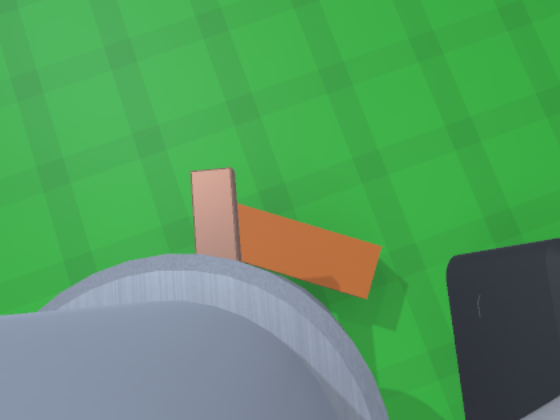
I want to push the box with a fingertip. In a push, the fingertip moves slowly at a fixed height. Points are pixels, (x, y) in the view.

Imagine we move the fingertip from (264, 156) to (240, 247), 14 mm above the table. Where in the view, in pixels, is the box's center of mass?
(300, 252)

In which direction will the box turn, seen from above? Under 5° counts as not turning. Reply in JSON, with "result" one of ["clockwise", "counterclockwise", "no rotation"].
{"result": "counterclockwise"}
